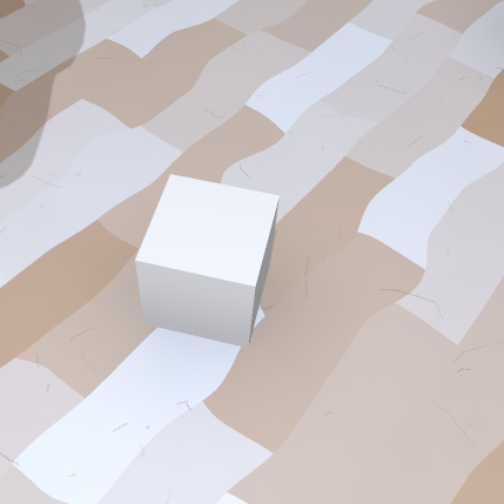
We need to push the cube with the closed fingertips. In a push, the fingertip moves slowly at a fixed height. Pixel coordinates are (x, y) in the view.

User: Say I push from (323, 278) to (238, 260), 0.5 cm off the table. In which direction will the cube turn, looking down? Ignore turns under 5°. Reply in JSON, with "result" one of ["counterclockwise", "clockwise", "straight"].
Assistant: {"result": "counterclockwise"}
